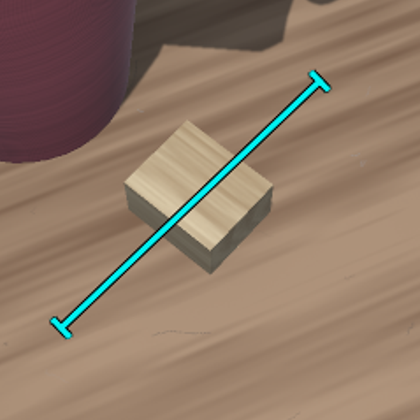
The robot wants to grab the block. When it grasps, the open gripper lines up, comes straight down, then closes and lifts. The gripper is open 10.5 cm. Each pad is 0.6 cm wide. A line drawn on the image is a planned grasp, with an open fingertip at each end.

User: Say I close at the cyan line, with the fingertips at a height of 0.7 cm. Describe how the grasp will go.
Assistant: It's held firmly, and lifts cleanly.
